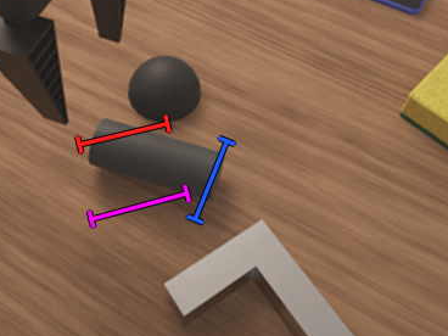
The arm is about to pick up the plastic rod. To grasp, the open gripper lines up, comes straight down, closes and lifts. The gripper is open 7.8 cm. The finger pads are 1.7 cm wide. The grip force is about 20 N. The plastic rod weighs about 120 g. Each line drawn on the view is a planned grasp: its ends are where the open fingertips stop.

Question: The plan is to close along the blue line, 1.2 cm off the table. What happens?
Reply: It's held firmly, and lifts cleanly.
